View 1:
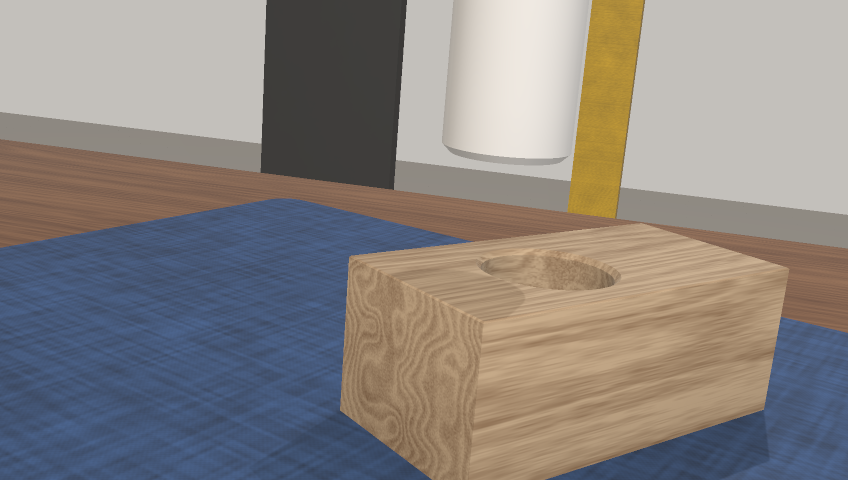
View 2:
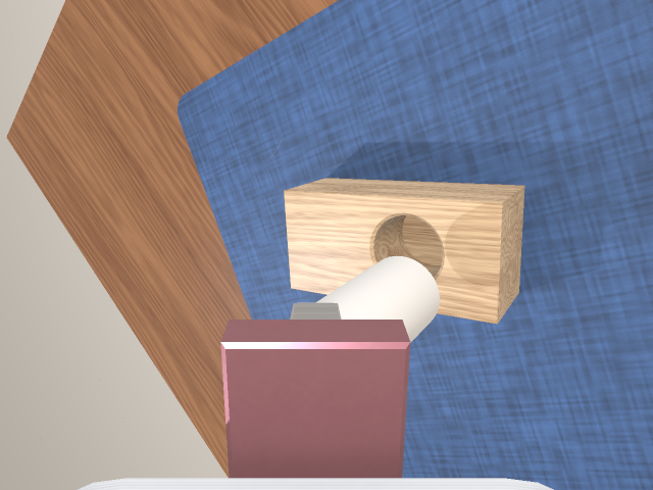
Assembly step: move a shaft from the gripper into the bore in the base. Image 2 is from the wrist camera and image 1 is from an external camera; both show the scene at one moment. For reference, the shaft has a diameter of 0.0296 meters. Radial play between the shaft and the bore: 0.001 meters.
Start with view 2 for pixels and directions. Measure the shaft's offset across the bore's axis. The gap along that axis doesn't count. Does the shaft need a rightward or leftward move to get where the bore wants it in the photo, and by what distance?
Leftward, 11 mm
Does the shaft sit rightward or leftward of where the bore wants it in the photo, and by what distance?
Rightward, 11 mm
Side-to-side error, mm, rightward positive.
11 mm
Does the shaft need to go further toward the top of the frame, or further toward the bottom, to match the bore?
Further toward the top
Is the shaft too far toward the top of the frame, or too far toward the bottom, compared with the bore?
Too far toward the bottom
